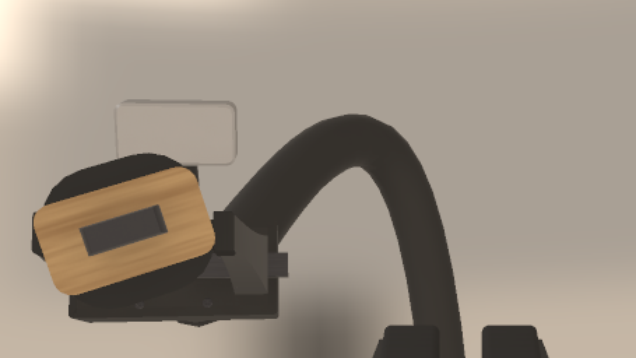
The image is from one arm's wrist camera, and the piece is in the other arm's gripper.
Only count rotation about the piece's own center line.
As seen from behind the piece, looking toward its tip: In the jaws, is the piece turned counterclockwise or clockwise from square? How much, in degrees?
Clockwise, 17°

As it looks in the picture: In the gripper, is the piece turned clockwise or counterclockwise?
Counterclockwise
